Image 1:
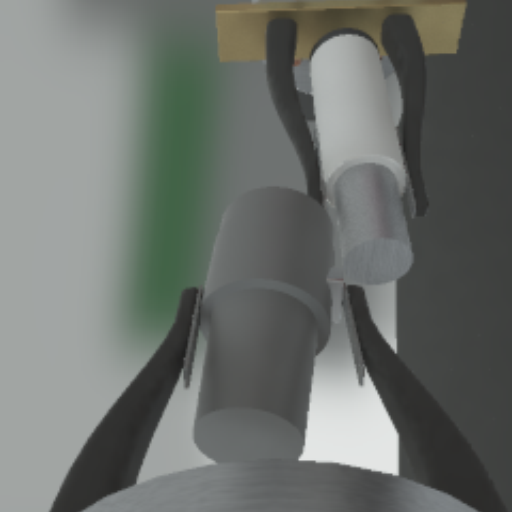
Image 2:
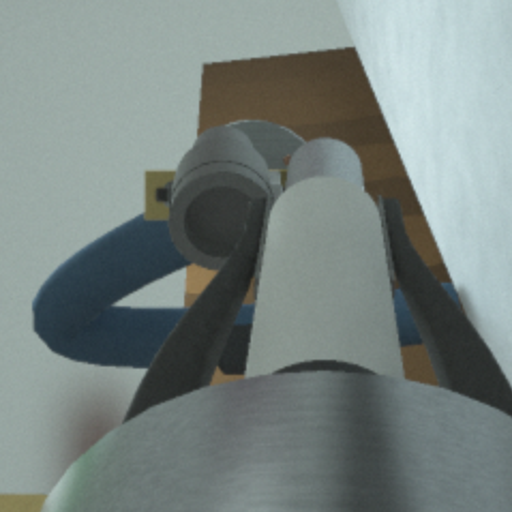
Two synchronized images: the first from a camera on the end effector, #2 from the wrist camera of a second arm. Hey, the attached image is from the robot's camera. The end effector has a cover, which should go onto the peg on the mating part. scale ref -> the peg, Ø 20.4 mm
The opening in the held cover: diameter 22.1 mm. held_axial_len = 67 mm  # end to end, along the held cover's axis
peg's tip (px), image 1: [378, 262]
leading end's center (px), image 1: [277, 231]
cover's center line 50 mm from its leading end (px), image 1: [257, 376]
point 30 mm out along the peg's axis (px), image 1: [392, 346]
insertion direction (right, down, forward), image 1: [-0.01, -0.76, 0.65]
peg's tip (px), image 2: [324, 172]
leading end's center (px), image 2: [222, 222]
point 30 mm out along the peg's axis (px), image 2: [324, 134]
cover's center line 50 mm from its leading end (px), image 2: [222, 170]
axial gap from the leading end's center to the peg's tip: 0.25 cm
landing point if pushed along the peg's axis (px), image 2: [221, 226]
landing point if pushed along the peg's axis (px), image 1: [276, 225]

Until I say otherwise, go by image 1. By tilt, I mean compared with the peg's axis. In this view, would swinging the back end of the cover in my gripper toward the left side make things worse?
Yes

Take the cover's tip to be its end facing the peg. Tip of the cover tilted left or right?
Right

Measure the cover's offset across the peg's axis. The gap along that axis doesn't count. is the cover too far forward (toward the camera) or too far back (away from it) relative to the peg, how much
too far forward, 20.4 mm

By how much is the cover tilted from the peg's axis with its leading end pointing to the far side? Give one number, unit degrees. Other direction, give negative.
6

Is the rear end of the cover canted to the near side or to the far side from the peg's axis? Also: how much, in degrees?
near side, 6°

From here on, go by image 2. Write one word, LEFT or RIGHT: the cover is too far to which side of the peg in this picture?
LEFT

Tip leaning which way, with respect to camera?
Toward the camera.

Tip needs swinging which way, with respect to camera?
Away from the camera.
